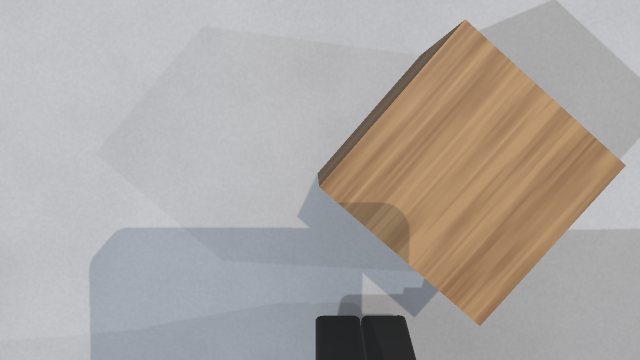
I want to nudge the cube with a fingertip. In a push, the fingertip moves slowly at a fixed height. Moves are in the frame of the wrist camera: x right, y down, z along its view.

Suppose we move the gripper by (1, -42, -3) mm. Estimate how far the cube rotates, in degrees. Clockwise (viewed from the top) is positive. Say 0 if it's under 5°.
26

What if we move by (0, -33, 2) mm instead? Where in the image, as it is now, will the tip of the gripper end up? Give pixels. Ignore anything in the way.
(359, 184)
